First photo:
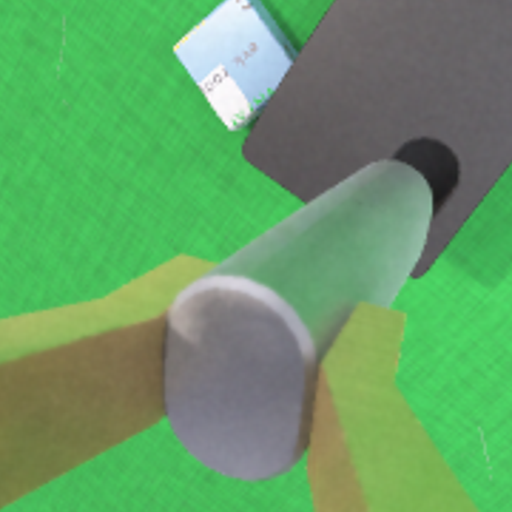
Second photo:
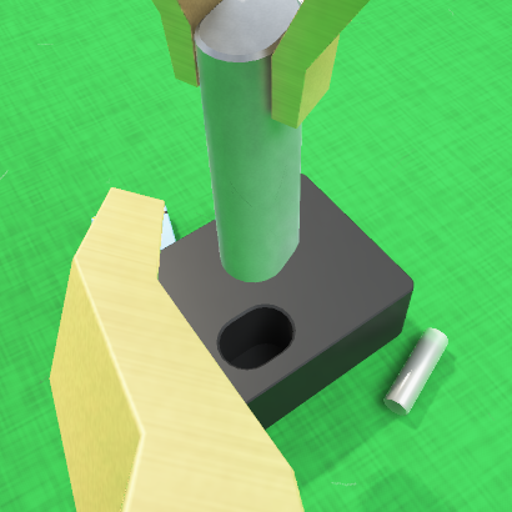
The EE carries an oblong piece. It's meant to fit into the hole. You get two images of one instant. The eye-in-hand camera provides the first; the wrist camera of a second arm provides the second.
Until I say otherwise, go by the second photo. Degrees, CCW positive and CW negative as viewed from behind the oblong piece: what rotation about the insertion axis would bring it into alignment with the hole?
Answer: -22°
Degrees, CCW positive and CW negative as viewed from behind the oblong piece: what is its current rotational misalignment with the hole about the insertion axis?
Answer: 22°
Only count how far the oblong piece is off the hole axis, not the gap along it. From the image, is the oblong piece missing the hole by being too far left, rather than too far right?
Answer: No
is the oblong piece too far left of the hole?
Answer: no
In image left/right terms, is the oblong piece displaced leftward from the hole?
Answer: No
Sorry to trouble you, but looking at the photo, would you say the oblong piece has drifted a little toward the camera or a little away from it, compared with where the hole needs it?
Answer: away
